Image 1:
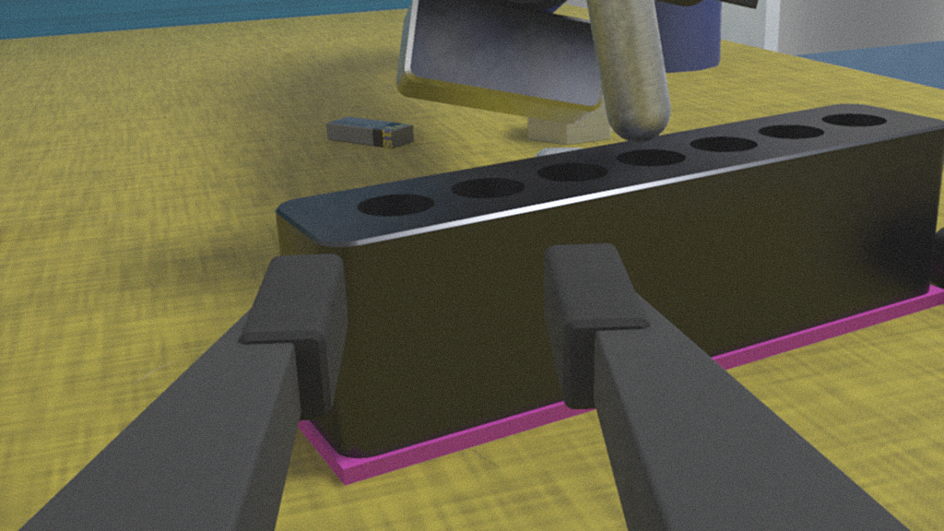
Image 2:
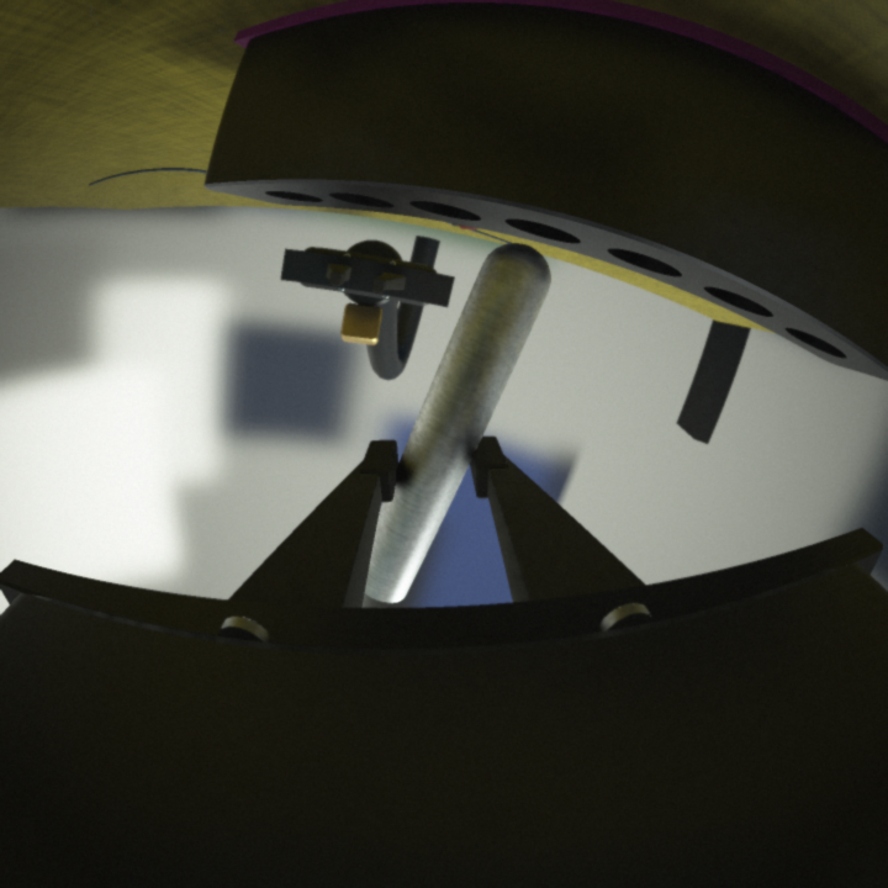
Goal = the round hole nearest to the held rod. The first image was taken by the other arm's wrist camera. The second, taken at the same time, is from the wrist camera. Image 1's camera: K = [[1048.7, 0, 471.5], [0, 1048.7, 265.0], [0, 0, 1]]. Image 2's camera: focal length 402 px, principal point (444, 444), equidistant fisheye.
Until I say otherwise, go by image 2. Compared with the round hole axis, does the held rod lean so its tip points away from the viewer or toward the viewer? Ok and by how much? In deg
6 deg away
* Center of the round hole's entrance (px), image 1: (650, 157)
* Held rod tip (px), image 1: (643, 141)
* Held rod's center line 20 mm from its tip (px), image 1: (629, 58)
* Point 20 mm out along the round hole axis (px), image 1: (652, 74)
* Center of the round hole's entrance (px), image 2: (542, 231)
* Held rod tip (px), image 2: (529, 247)
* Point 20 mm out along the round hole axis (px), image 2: (519, 318)
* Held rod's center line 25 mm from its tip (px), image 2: (483, 351)
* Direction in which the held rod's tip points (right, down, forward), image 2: [0.38, -0.87, -0.31]
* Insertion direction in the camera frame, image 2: [0.23, -0.89, -0.39]
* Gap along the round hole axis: 4.3 mm
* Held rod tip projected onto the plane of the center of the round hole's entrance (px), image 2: (533, 228)
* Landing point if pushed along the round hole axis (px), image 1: (643, 158)
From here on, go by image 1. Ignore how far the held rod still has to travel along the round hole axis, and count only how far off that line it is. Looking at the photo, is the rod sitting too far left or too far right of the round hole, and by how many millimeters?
Too far left, 1.7 mm
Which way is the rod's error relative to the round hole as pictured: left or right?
Left
